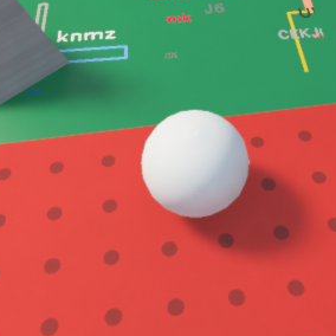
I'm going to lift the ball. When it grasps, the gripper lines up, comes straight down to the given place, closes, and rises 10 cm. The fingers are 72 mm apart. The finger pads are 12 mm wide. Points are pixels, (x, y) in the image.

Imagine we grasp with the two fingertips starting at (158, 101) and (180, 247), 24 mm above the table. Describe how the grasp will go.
It's held firmly, and lifts cleanly.
